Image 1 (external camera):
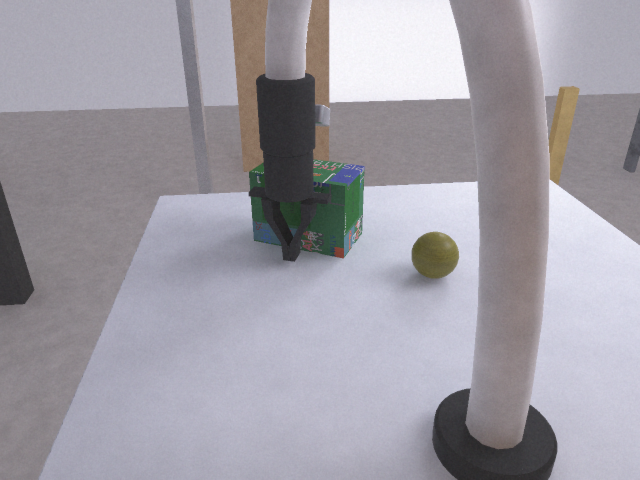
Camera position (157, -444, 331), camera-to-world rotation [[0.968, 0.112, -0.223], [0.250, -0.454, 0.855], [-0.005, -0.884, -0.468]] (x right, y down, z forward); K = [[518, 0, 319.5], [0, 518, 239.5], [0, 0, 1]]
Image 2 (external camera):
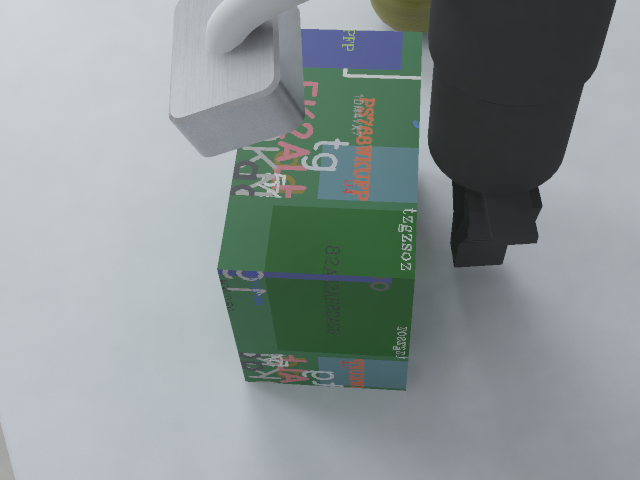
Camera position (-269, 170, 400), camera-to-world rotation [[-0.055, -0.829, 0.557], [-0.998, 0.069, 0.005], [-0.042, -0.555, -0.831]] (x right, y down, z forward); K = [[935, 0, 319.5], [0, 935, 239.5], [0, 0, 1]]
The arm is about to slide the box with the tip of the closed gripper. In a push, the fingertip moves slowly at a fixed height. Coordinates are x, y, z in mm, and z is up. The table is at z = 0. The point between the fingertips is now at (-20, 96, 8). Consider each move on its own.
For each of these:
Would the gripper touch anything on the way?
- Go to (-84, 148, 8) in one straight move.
Yes
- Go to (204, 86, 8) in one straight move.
Yes
